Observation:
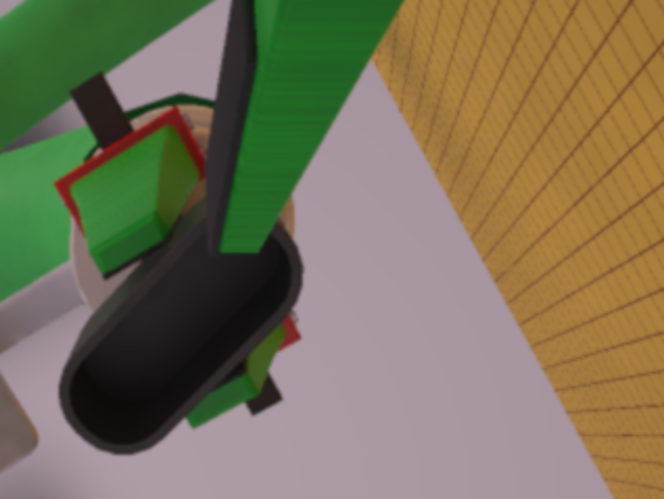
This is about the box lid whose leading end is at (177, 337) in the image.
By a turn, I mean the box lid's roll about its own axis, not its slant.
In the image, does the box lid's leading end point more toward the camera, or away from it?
toward
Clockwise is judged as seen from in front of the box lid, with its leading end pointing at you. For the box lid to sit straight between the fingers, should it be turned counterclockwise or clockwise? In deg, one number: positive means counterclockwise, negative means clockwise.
-16.5
